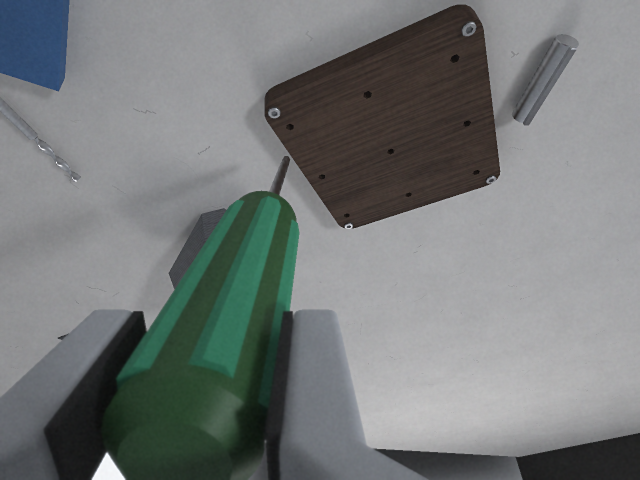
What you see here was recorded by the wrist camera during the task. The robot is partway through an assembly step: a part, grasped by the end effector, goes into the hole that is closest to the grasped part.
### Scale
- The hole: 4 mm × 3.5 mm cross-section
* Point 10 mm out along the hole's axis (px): (290, 141)
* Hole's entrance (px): (290, 127)
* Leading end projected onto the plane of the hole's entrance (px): (285, 137)
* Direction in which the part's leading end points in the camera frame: [0.00, -0.38, 0.93]
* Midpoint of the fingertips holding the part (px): (216, 339)
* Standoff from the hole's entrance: 0.0146 m
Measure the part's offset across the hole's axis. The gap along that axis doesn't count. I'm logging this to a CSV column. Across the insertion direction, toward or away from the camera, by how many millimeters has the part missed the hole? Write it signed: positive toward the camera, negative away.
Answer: -6.2
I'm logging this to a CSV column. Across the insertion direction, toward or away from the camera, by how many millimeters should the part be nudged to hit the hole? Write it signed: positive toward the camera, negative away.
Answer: 6.2
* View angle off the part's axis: 12°
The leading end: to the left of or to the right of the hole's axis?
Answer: Left
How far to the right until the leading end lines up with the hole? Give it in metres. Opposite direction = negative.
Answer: 0.0024
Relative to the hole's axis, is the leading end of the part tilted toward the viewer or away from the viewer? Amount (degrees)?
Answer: Away, 32°
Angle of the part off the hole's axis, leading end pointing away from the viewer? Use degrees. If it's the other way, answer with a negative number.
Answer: 32
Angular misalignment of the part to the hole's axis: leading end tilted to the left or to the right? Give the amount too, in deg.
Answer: Right, 5°
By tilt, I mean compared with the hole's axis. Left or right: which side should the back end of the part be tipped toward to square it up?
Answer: Right
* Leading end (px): (286, 159)
